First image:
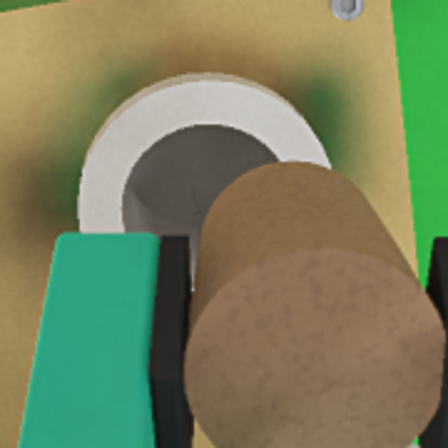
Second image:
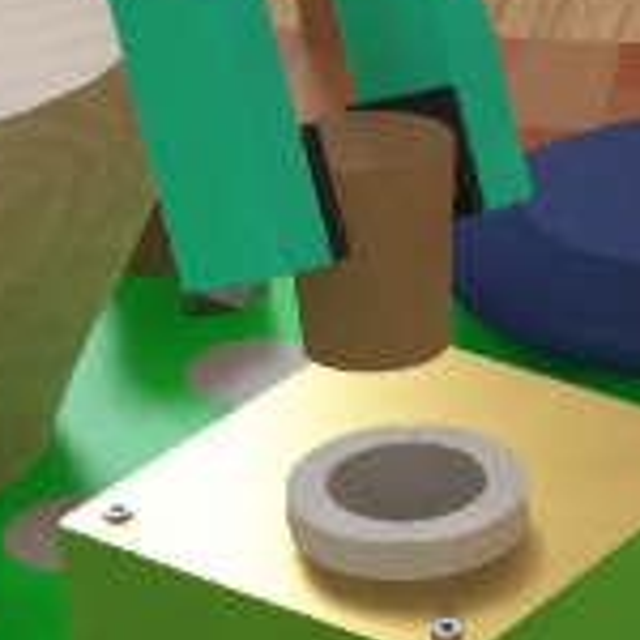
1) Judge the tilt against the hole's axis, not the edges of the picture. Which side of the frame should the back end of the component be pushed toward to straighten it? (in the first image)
Right
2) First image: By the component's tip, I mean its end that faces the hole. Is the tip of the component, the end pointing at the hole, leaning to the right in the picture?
Yes
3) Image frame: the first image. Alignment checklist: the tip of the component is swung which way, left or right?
right
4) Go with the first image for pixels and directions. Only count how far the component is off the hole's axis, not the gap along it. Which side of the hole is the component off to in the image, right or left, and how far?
Right, 7.4 mm
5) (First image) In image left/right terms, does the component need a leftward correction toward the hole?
Yes
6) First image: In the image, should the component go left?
Yes
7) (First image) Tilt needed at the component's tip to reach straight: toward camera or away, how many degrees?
Away, 2°
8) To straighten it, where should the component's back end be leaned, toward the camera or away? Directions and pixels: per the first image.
It should be leaned toward the camera.
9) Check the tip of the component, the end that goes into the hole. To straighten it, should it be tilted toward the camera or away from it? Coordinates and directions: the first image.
Away from it
